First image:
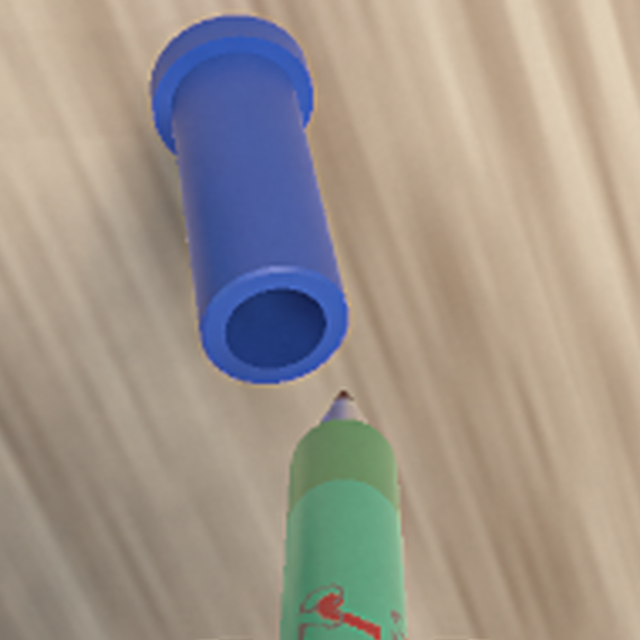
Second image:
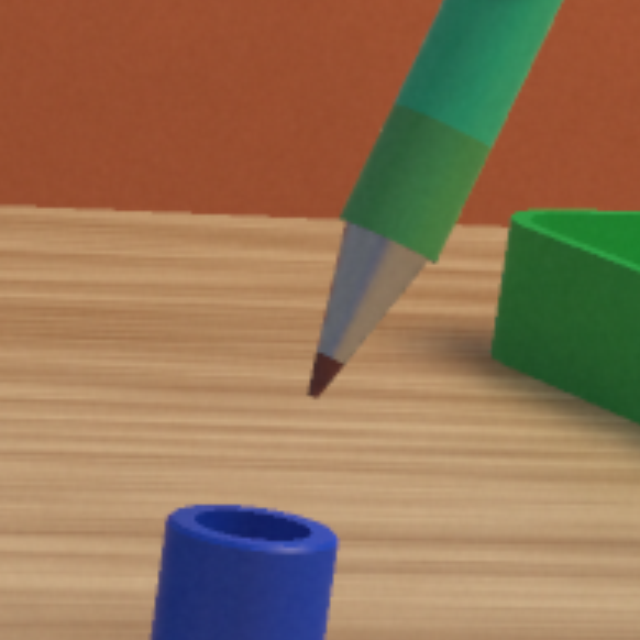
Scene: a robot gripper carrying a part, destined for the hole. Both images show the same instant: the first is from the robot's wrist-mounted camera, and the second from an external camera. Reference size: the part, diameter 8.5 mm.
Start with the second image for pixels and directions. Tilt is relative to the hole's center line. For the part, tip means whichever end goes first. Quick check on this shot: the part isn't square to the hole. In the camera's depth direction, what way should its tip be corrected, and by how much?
Away from the camera, 13°
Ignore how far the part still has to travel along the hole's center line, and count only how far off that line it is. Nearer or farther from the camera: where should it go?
farther
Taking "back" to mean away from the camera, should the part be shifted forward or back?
back
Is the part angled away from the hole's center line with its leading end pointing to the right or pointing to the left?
Left
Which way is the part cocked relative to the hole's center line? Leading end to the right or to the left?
Left
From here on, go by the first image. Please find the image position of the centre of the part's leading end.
(343, 395)
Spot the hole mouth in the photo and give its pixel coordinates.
(275, 329)
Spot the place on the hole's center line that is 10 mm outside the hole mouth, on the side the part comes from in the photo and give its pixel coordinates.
(290, 407)
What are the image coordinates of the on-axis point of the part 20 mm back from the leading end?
(343, 511)
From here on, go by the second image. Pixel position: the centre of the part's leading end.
(312, 396)
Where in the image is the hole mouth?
(252, 525)
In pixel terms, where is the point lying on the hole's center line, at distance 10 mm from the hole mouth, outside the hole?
(269, 404)
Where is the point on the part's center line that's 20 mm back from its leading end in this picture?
(422, 166)
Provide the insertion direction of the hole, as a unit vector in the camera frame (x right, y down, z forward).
[-0.10, 0.95, 0.29]
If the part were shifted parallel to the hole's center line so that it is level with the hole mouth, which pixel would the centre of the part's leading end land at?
(291, 541)
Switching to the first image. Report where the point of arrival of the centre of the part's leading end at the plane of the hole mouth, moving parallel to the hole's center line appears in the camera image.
(322, 301)
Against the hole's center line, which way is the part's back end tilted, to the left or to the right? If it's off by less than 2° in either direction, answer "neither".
Left
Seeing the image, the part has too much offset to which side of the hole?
The right
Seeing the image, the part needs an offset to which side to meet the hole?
The left
